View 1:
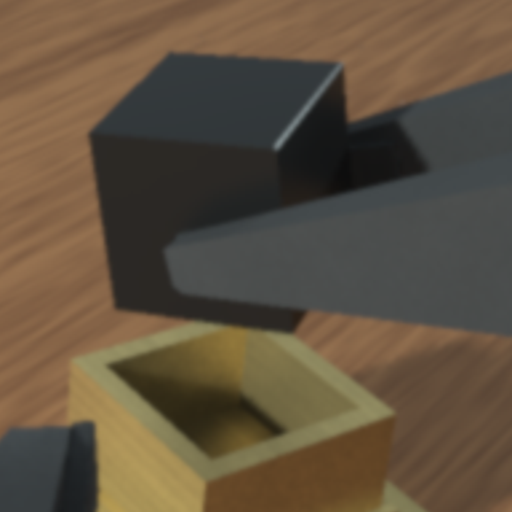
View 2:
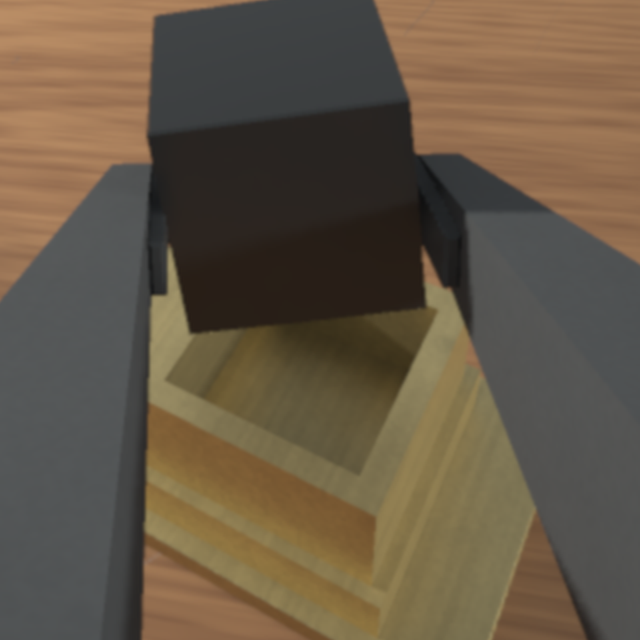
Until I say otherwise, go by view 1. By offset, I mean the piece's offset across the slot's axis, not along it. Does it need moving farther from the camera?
Yes.

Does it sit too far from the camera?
No.

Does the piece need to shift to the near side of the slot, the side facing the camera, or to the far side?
far

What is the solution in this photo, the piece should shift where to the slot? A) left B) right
B

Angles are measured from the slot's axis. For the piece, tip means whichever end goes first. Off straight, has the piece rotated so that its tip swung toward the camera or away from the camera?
Away from the camera

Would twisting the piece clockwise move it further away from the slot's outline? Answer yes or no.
No

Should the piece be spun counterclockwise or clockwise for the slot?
Clockwise

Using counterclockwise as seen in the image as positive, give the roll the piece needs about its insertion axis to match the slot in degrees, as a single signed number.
-31

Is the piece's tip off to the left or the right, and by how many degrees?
The right, 11°

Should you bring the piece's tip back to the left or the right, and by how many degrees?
The left, 11°
